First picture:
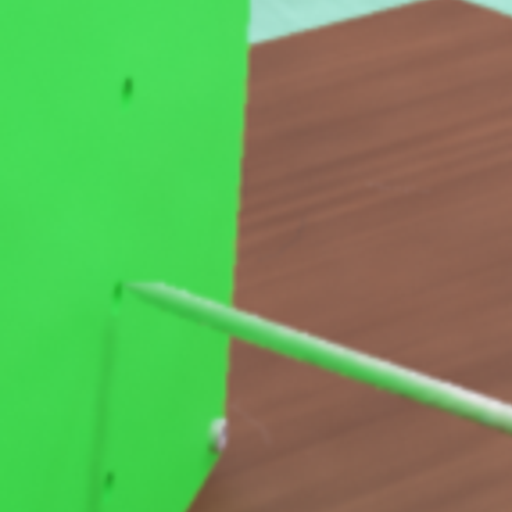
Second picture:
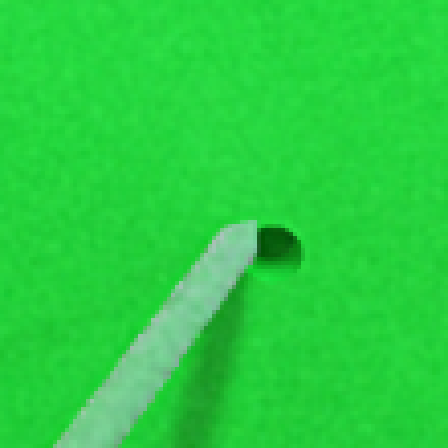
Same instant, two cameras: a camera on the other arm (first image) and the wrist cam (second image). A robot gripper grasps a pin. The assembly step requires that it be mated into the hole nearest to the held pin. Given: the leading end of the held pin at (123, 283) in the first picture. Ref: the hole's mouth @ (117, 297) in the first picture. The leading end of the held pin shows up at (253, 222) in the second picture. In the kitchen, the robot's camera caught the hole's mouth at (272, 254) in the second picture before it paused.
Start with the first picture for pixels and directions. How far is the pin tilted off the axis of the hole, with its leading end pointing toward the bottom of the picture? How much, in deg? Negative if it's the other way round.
-8.8
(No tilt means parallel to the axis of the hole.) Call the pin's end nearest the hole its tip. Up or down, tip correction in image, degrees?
Down 8.8°
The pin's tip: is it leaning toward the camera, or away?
away
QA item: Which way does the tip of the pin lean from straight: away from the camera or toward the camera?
The tip leans 16.7° away from the camera.
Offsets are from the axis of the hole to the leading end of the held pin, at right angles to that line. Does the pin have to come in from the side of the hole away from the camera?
No
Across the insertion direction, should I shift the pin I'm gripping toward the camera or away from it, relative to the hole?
I should shift it away from the camera.
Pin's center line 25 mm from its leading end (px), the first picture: (300, 346)
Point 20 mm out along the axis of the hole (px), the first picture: (279, 324)
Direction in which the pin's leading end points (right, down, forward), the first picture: [-0.75, -0.30, 0.59]
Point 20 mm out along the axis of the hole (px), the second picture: (295, 377)
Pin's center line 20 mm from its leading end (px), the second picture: (170, 334)
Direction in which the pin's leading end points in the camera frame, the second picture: [0.33, -0.21, 0.92]
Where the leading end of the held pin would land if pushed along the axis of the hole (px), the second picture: (252, 216)
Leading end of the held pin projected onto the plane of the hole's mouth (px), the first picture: (113, 282)
